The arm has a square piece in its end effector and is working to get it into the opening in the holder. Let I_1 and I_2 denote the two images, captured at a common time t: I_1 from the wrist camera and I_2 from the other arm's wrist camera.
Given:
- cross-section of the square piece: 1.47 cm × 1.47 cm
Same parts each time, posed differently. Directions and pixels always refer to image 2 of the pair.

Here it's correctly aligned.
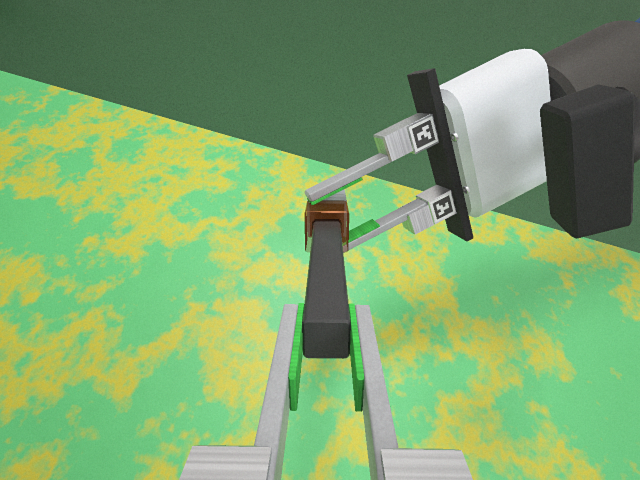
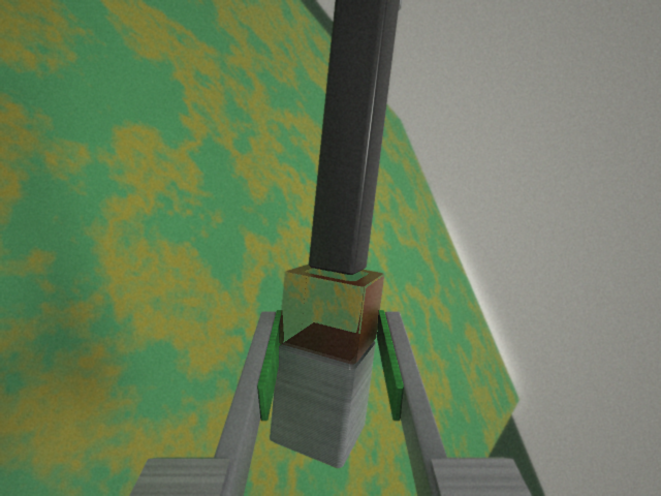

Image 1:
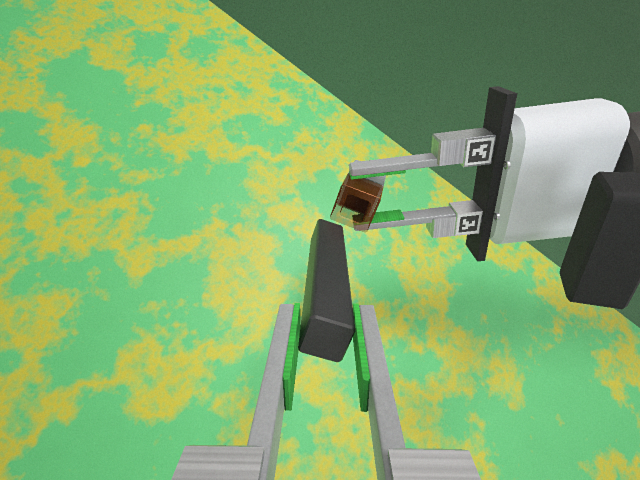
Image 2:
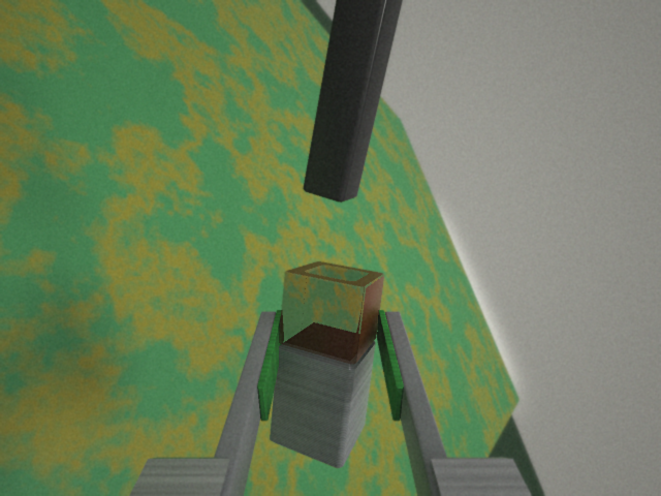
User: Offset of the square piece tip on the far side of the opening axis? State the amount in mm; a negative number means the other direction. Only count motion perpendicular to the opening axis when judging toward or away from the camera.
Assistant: 12.0

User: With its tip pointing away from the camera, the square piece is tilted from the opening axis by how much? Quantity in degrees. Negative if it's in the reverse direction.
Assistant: 12.7
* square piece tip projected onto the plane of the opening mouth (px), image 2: [322, 263]

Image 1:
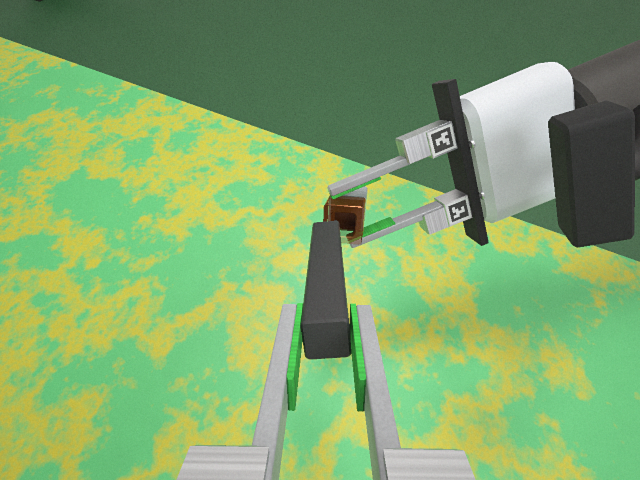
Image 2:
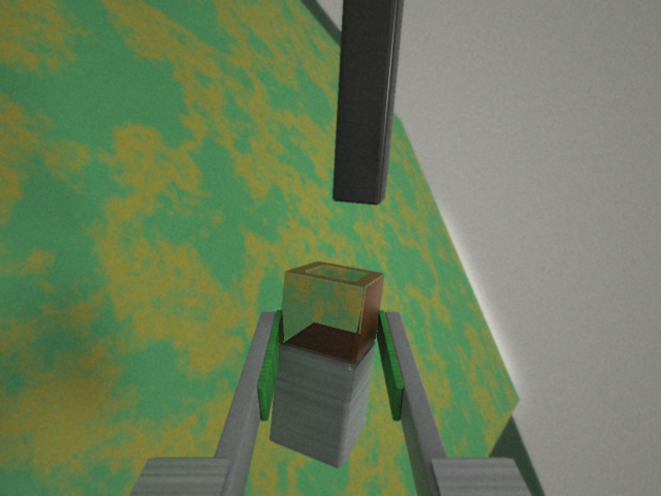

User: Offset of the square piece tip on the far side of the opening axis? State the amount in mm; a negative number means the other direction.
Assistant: 5.7

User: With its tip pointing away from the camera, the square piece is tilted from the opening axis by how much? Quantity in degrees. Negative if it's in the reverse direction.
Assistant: 7.8
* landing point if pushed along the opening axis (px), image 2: [351, 270]
